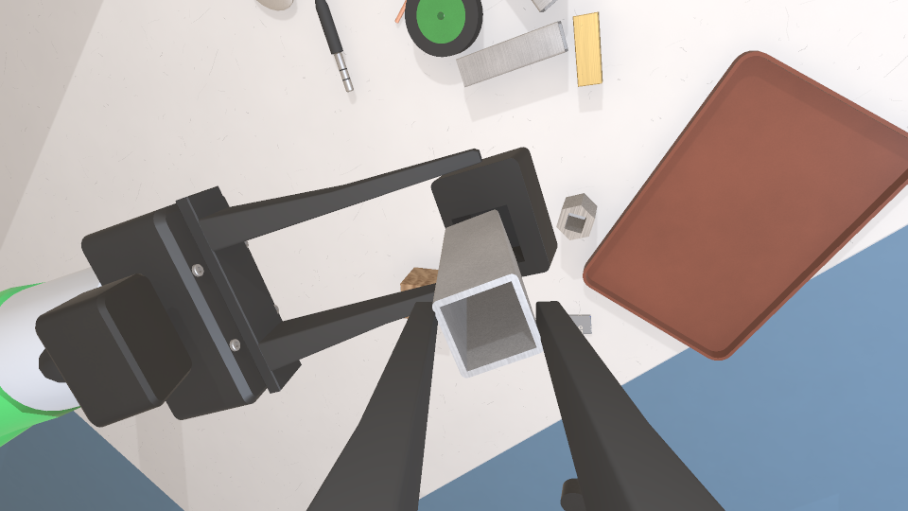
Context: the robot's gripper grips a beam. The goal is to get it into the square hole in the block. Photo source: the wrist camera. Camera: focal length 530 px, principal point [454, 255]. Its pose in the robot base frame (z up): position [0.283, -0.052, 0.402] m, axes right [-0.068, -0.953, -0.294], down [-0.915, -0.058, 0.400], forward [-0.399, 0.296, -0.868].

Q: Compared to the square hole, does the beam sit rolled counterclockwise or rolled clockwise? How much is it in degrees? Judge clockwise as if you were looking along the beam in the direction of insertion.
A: Counterclockwise, 2.6 deg
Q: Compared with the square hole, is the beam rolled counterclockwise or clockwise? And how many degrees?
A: Counterclockwise, 2.6 deg
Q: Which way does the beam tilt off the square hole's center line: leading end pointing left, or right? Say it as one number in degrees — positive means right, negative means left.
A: -16.5
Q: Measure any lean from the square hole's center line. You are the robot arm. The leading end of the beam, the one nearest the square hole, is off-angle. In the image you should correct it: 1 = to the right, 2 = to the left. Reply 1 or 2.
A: 1
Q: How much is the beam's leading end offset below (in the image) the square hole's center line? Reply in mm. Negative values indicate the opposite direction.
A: 0.6
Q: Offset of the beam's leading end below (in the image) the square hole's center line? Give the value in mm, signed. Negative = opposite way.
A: 0.6
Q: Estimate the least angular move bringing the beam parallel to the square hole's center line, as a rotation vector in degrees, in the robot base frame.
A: [-17, -6, 1]
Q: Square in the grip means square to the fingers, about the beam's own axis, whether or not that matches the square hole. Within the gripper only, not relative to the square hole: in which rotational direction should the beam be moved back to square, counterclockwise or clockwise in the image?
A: Clockwise
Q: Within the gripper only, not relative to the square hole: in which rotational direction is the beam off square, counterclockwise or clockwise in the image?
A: Counterclockwise
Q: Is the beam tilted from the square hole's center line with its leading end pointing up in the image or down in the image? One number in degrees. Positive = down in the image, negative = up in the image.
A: 6.4
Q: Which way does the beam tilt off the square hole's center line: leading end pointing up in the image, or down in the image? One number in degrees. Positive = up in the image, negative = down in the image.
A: -6.4
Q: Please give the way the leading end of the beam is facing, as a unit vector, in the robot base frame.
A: [-0.14, 0.28, -0.95]
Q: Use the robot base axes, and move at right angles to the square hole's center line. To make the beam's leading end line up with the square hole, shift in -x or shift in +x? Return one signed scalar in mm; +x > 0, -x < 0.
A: 0.4
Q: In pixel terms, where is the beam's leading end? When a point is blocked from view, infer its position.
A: [480, 244]
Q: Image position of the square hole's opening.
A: [487, 240]
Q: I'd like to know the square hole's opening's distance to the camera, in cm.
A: 19.1 cm
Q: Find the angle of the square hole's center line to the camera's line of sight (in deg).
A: 24.6 deg
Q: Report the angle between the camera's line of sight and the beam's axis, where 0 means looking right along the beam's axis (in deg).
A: 14.7 deg
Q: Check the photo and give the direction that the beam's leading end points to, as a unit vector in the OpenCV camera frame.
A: [0.02, -0.27, 0.96]
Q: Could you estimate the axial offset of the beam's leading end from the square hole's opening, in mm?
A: 3.5 mm
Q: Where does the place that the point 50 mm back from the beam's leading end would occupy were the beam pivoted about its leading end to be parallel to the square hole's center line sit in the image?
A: [431, 307]
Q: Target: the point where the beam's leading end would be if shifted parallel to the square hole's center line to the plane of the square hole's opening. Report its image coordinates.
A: [482, 241]
